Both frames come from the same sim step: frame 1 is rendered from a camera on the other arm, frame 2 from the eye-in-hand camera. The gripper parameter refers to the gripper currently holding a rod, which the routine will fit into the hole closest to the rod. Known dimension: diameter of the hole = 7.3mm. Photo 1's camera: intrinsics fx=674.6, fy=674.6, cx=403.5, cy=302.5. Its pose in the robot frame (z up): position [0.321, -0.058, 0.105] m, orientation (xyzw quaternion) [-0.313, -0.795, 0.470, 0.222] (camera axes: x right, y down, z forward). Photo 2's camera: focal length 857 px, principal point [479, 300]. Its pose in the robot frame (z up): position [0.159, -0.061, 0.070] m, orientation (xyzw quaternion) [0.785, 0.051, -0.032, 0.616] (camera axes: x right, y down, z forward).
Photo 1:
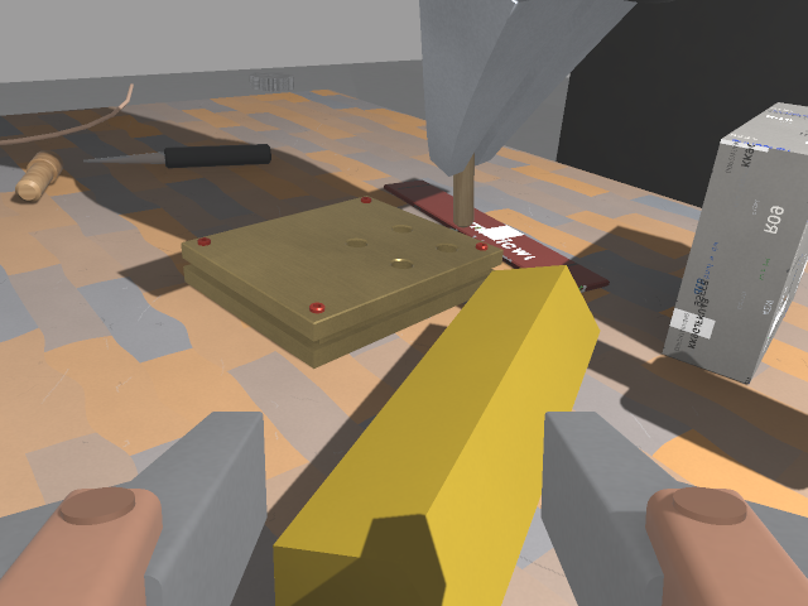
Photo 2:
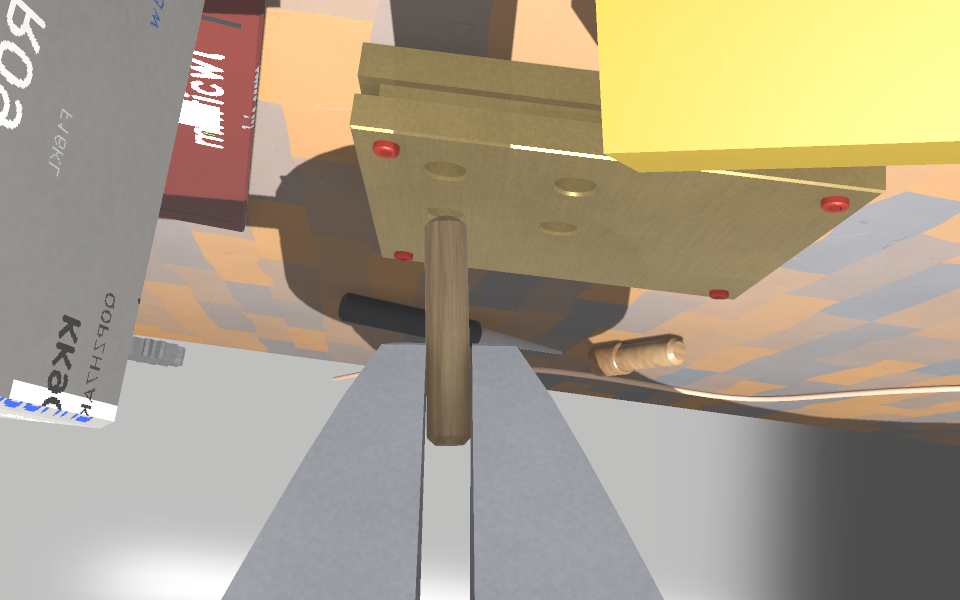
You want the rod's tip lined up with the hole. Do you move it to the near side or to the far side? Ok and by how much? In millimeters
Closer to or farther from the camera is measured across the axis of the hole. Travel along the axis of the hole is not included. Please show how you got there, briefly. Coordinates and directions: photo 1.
Photo 1: tip at [463, 224], hole at [447, 247]
Photo 2: tip at [445, 220], hole at [445, 171]
Let g be the gap along the axis, d the offset away from photo 1's camera, and s the offset to the right in photo 1
s ≈ 4.8 mm
In photo 1 it looks 8.1 mm out along the axis: 0.92 g + 0.38 d = 8.1
In photo 2 it looks 1.0 mm across the axis (right is positive): -0.74 d - 0.67 s = 1.0
Solving: g = 11.2 mm, d = -5.7 mm
Answer: far side, 5.7 mm
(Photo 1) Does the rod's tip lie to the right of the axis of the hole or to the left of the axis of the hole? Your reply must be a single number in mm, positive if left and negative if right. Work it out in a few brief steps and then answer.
Tip at [463, 224], hole at [447, 247]
Gap along the axis ≈ 11.1 mm
Pushed straight in, it lands at [460, 255]
Its miss has a component of 13.9 px right
Scale that way ≈ 2.91 px/mm
Offset = 13.9 / 2.91 = 4.8 mm
Answer: -4.8
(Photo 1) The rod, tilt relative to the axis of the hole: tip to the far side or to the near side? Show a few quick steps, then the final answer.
Tip at [463, 224]
10 mm back along its center line: [463, 196]
If it were straight, that would be at [466, 195]
The difference has a component of 1.0 px to the near side
At about 0.97 px/mm, that's 1.0 / 0.97 = 1.0 mm
Its tail end leans asin(1.0 / 10) = 6° that way, so its tip points to the far side
Answer: far side
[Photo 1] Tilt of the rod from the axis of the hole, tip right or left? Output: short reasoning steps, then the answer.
Tip at [463, 224]
10 mm back along its center line: [463, 196]
If it were straight, that would be at [466, 195]
The difference has a component of 2.8 px left
At about 3.08 px/mm, that's 2.8 / 3.08 = 0.9 mm
Its tail end leans asin(0.9 / 10) = 5° that way, so its tip points right
Answer: right
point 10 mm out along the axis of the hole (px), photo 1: [449, 220]
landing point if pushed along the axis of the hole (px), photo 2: [453, 155]
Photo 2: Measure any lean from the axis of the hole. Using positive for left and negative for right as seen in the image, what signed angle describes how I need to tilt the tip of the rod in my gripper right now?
-8°
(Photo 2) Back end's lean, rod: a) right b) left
a
